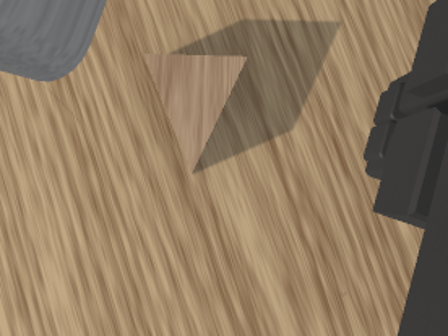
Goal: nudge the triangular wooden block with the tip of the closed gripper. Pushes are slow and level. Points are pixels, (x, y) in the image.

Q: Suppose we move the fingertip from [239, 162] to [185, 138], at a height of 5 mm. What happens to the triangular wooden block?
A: It slides, and turns clockwise by about 35° (seen from above).

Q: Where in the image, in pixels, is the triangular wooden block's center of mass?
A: [194, 97]

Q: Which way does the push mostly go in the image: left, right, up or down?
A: left
